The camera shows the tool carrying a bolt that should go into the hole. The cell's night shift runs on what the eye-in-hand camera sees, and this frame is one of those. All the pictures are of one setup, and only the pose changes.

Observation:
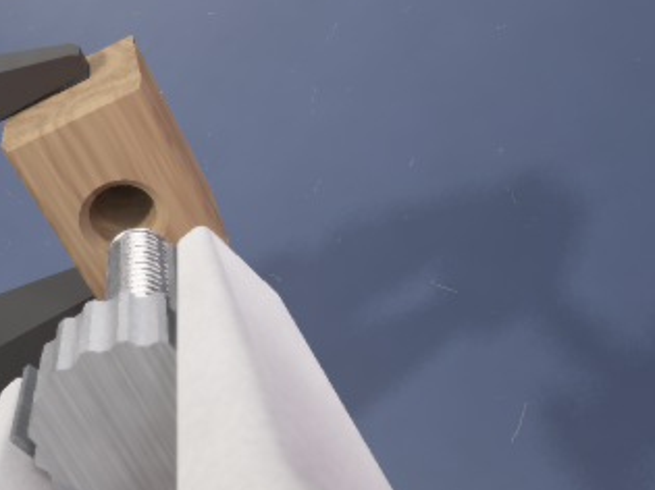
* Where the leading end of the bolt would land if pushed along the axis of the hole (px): (136, 232)
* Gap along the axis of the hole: 8.2 mm

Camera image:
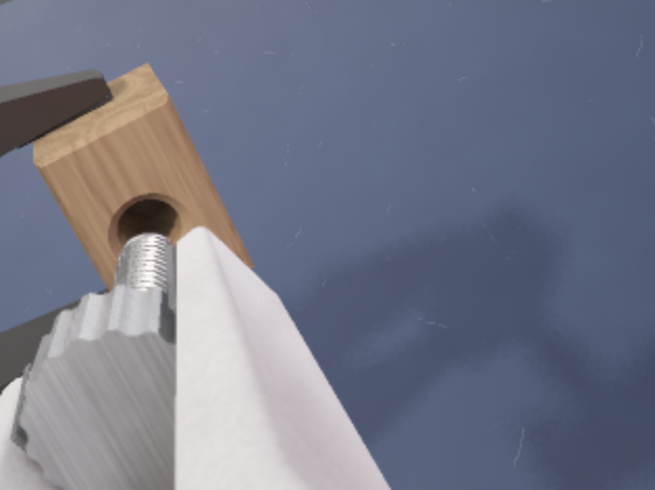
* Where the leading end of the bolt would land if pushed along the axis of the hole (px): (141, 234)
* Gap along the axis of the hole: 11.8 mm

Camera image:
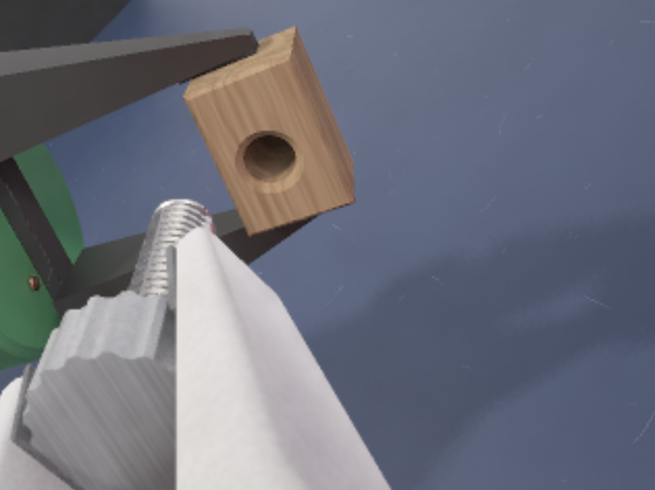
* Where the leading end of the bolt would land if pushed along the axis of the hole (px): (224, 110)
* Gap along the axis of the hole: 60.5 mm

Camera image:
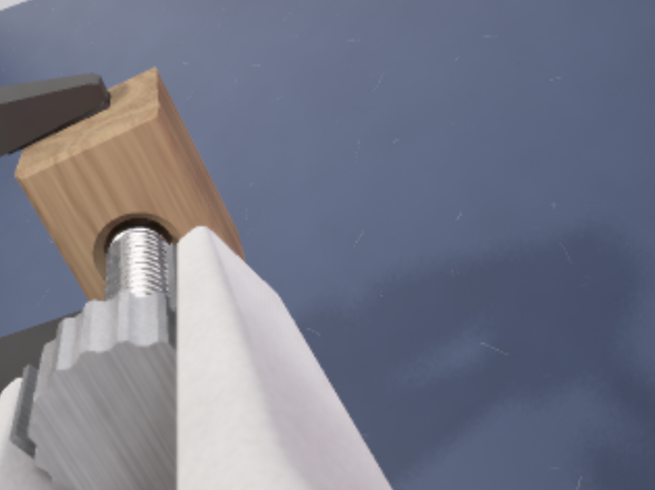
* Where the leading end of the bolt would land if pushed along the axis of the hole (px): (139, 254)
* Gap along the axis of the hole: 0.2 mm

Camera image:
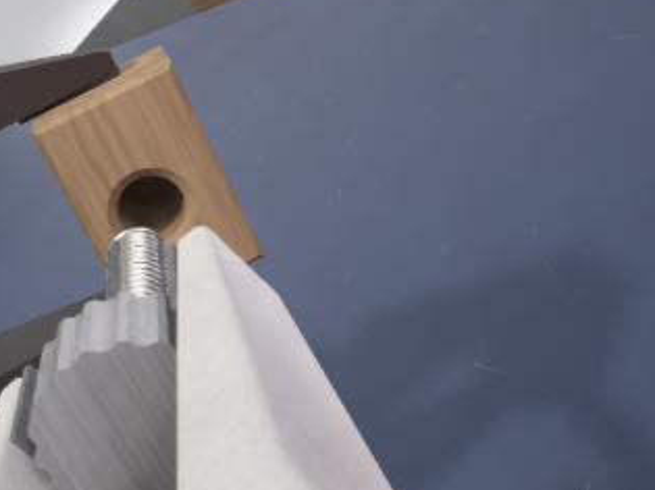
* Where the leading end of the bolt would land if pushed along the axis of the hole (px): (138, 246)
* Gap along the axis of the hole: 4.4 mm

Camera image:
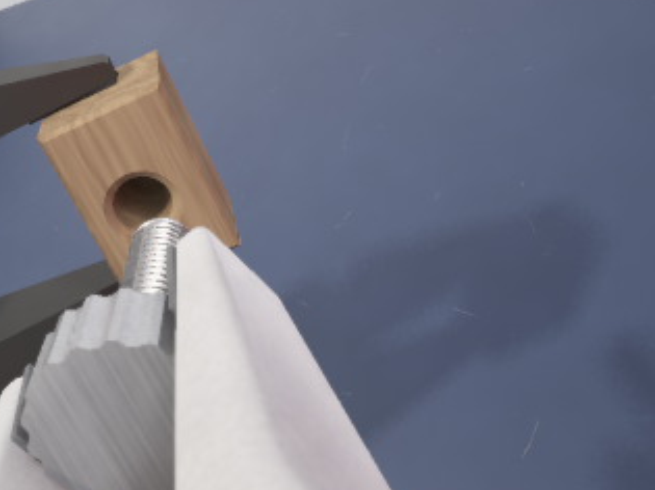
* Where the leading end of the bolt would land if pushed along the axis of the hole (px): (159, 185)
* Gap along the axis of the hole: 27.2 mm
